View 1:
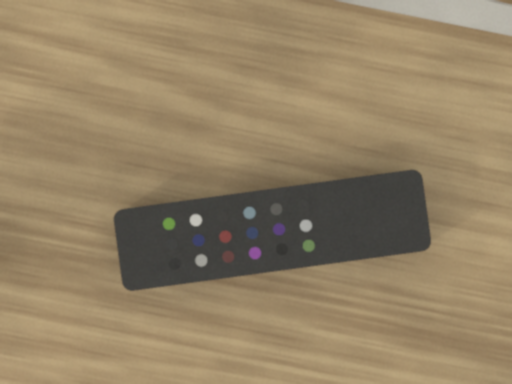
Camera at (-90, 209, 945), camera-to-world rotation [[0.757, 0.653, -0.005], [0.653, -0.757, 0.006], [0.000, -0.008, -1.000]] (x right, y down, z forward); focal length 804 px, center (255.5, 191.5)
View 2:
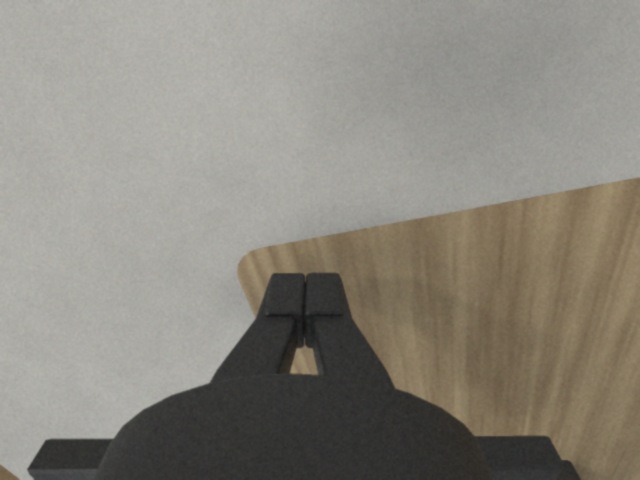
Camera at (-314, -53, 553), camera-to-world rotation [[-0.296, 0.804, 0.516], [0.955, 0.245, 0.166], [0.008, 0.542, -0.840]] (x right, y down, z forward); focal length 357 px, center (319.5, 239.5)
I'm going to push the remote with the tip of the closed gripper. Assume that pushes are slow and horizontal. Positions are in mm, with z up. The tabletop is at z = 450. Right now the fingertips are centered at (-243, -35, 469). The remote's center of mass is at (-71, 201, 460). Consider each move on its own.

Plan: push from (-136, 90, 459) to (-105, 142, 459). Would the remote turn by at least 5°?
No.

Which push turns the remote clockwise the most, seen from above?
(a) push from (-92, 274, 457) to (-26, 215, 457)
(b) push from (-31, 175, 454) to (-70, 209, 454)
(a)

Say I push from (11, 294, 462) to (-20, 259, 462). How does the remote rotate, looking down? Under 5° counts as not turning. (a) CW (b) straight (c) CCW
b

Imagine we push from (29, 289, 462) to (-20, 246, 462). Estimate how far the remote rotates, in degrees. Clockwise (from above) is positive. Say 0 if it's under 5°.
0

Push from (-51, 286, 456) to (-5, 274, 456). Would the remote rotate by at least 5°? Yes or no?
Yes

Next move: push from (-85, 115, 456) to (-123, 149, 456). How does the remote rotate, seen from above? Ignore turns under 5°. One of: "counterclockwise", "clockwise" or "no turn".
clockwise

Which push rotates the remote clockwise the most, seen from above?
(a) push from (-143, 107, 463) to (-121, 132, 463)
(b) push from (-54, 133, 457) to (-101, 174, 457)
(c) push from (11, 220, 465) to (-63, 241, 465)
(b)
